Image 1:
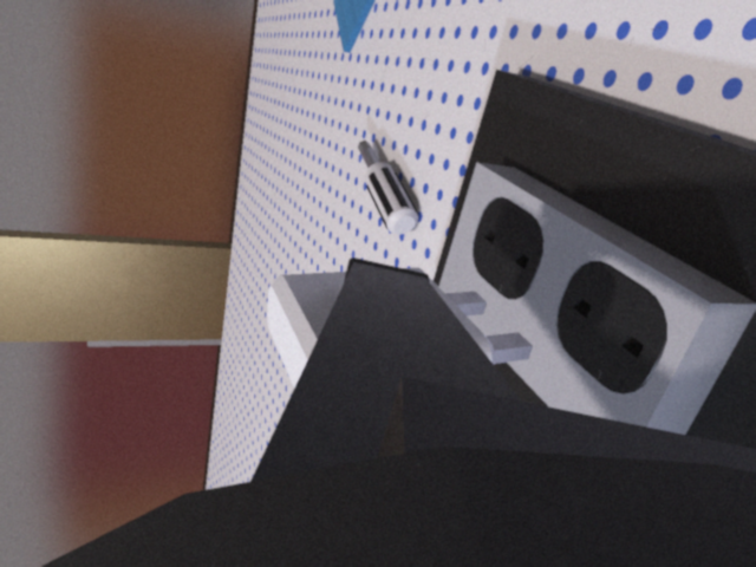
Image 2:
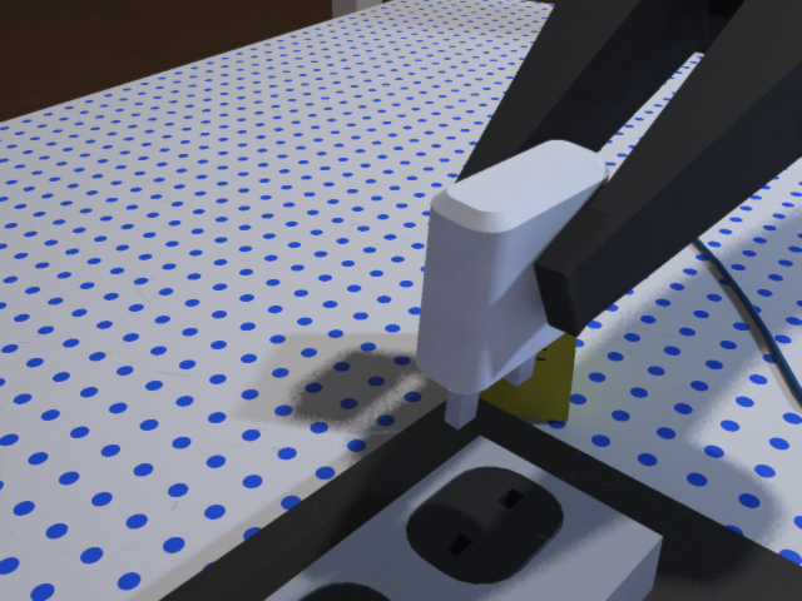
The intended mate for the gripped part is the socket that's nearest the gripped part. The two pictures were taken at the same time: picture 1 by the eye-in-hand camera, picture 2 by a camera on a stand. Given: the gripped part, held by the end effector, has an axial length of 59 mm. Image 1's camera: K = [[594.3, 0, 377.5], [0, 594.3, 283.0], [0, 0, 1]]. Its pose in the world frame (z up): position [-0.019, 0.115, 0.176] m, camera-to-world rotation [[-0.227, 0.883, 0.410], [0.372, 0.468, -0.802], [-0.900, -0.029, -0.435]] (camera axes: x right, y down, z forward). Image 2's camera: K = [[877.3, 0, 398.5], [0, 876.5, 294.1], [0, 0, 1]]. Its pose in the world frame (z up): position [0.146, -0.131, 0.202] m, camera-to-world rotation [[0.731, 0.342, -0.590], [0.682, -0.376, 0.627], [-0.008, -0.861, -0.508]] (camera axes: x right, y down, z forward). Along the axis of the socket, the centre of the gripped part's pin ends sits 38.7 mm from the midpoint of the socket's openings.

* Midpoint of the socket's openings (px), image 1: [605, 325]
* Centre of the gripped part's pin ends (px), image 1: [501, 322]
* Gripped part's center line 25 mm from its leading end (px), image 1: [419, 331]
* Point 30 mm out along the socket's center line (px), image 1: [526, 325]
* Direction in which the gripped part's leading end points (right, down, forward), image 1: [0.92, -0.06, 0.39]
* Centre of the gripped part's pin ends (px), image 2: [489, 398]
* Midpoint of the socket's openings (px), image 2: [485, 520]
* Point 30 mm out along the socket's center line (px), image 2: [490, 429]
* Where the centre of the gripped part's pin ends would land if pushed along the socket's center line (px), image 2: [482, 518]
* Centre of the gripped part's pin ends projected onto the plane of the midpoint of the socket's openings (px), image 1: [607, 322]
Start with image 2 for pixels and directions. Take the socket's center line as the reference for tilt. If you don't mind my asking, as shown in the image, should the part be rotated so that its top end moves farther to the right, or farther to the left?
Its top end should move 4.6° farther to the left.
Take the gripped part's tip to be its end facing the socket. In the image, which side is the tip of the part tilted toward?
Left
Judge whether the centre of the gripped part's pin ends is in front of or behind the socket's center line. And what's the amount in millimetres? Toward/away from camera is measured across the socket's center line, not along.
Behind, 0.6 mm
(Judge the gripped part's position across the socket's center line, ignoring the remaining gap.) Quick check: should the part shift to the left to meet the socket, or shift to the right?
It should shift to the right.
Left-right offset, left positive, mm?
0.6 mm
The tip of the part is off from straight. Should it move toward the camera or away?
toward
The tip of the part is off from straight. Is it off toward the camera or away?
away
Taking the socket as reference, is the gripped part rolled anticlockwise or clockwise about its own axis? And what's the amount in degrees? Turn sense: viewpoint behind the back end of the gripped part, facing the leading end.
Clockwise, 0.1°
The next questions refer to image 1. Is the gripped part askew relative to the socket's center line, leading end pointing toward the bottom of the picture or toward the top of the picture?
Up
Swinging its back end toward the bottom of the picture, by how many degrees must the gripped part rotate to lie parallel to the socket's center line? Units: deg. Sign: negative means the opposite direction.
-4.9
